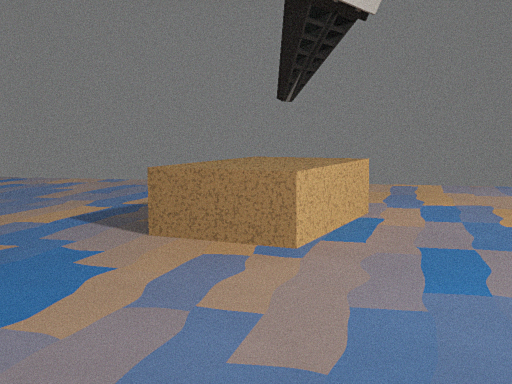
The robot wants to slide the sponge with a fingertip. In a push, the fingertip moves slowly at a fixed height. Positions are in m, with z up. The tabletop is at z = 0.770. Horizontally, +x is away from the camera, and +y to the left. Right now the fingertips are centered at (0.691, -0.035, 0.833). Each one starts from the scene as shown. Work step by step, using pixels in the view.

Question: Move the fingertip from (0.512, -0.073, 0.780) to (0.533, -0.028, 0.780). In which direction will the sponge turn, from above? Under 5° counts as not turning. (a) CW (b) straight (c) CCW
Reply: Center of mass: (271, 192)
Path: (407, 216) to (287, 209)
Looking along the push, its line passes 0.022 m left of the center of mass.
Pushing on the left turns it clockwise.
Answer: a

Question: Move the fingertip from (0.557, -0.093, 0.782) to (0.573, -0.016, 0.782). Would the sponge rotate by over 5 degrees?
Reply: Center of mass: (271, 192)
Path: (426, 198) to (258, 195)
Looking along the push, its line passes 0.011 m right of the center of mass.
Pushing on the right turns it counterclockwise.
Answer: Yes.

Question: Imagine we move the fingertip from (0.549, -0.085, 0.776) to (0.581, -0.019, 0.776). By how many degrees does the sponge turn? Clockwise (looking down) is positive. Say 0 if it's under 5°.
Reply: Center of mass: (271, 192)
Path: (412, 212) to (263, 204)
Looking along the push, its line passes 0.017 m right of the center of mass.
Pushing on the right turns it counterclockwise.
Answer: -27
